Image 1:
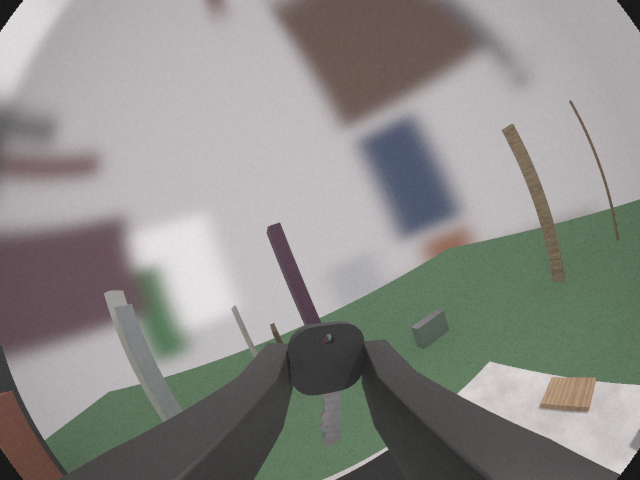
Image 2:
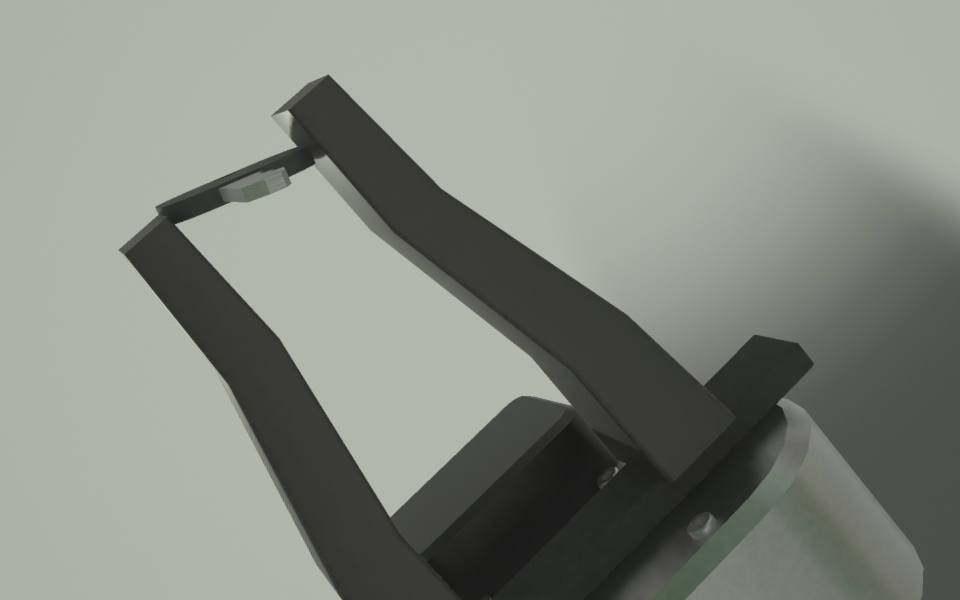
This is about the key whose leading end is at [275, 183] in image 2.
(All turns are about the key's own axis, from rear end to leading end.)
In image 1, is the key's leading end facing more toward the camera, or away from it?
Away

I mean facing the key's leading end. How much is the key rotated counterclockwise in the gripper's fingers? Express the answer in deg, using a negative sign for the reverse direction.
-18
